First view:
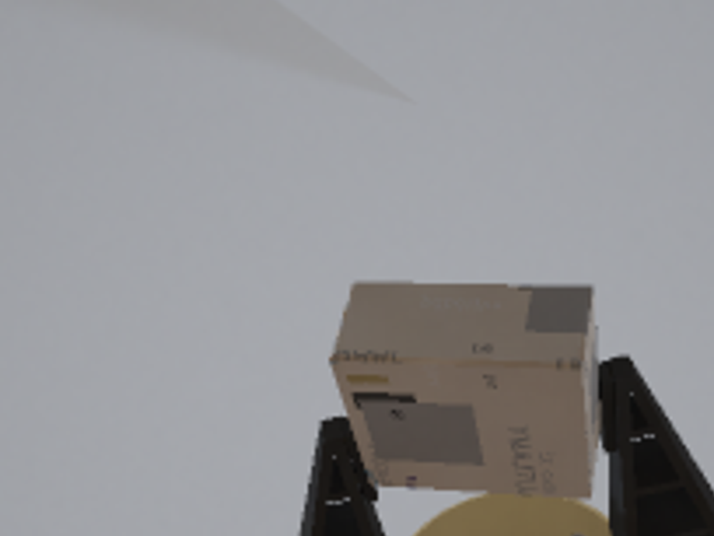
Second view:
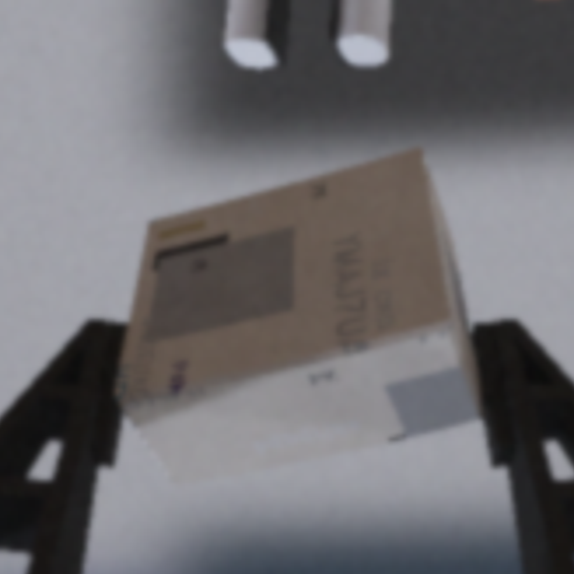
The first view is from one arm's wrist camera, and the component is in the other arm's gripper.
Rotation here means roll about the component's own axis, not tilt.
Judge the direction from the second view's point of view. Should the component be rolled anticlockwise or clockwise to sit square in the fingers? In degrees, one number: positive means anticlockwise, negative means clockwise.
-19

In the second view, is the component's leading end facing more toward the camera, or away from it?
away

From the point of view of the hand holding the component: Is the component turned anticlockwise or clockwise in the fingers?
anticlockwise

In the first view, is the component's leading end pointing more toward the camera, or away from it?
toward
